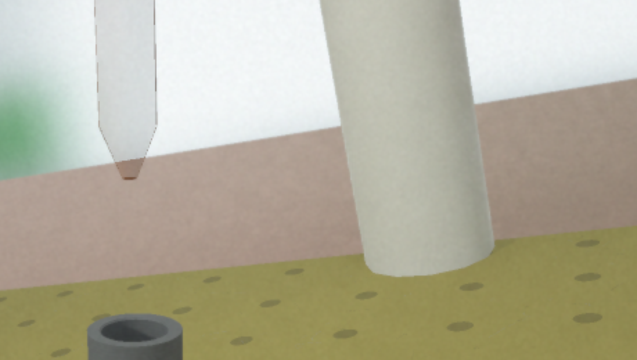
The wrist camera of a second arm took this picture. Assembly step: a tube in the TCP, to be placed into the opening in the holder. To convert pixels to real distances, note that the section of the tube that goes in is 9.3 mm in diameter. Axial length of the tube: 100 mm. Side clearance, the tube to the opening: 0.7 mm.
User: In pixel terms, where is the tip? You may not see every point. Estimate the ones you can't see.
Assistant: (129, 178)
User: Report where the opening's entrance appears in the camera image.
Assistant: (134, 329)
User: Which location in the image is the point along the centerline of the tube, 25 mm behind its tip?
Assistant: (125, 17)
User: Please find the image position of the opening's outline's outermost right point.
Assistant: (168, 328)
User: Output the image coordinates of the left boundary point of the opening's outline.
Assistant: (101, 330)
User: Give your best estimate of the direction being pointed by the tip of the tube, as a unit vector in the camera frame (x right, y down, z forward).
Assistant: [0.03, 0.96, 0.27]
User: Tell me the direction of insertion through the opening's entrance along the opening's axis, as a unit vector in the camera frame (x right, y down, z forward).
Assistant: [0.03, 0.96, 0.27]
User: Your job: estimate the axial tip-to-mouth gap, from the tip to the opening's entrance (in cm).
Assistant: 2.24 cm
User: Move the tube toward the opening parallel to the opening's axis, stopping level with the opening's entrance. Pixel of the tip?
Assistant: (133, 311)
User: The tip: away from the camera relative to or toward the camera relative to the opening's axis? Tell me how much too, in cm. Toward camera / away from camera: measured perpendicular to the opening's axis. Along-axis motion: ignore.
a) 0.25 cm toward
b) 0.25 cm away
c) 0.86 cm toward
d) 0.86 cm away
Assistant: d
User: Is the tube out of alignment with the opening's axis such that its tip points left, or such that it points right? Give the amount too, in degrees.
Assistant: 0°
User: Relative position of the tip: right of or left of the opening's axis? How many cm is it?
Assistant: left, 0.01 cm
